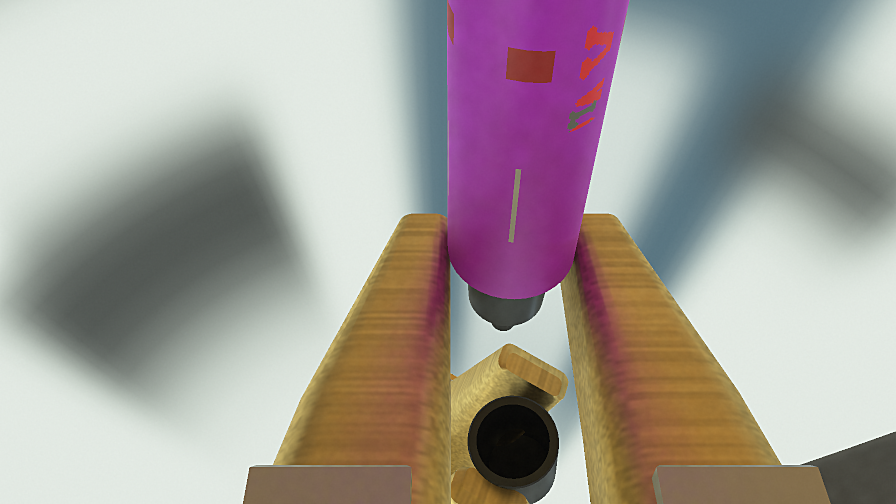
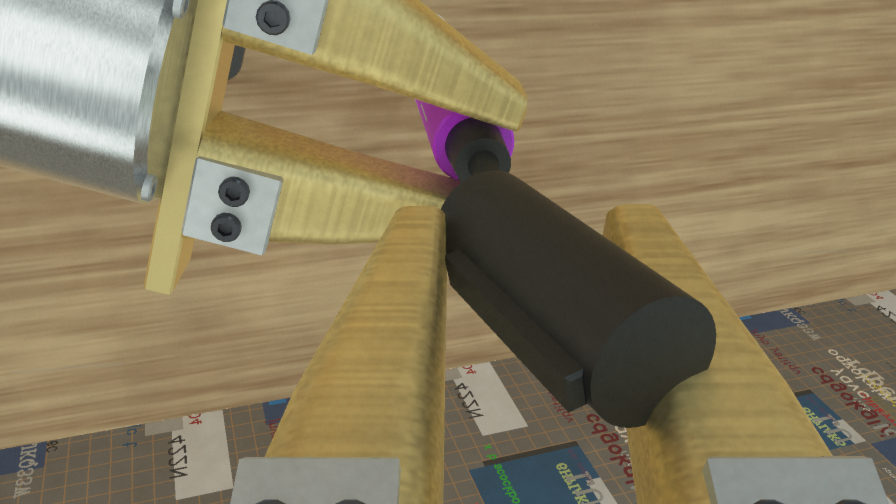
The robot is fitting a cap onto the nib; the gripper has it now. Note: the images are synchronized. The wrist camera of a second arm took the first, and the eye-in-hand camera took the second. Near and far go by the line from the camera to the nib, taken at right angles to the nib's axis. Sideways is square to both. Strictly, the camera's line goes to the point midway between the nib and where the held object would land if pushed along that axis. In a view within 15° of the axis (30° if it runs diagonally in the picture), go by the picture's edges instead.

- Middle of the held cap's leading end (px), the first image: [512, 440]
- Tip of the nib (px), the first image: [502, 321]
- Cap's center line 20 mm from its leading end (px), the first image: [516, 455]
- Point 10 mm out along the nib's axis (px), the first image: [499, 351]
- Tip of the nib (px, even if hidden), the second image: [490, 179]
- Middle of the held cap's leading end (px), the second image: [485, 221]
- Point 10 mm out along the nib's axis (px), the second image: [500, 200]
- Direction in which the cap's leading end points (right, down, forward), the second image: [-0.41, -0.40, 0.82]
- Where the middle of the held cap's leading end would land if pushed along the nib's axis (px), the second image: [457, 154]
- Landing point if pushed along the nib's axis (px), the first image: [525, 363]
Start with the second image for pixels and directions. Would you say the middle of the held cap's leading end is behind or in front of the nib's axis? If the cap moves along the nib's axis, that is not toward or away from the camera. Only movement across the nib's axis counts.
In front
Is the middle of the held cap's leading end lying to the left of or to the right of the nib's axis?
Left
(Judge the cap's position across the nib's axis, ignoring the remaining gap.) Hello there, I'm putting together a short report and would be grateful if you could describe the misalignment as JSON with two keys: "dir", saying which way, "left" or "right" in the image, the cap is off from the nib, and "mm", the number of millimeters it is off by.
{"dir": "left", "mm": 3.8}
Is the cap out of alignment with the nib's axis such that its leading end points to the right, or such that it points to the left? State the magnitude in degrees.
Left, 16 degrees
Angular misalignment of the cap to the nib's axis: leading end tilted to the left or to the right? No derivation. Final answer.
Left
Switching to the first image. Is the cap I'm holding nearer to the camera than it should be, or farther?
It's nearer than it should be.
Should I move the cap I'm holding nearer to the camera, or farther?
I should move it farther.
